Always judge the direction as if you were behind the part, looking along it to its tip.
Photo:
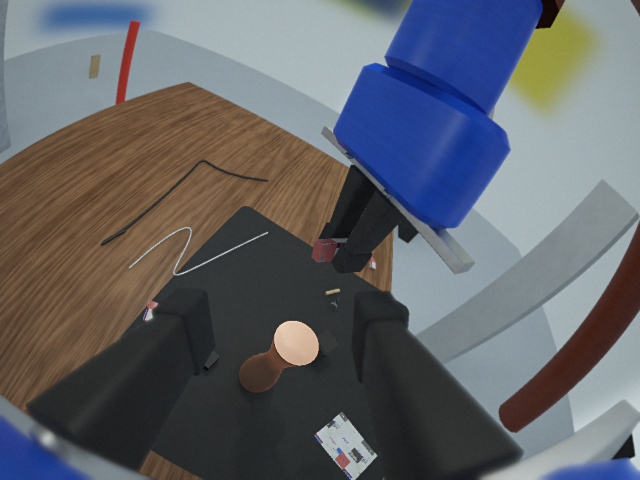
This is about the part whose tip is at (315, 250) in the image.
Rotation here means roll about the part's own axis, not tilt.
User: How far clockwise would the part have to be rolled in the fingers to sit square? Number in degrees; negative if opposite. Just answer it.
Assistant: -18.4
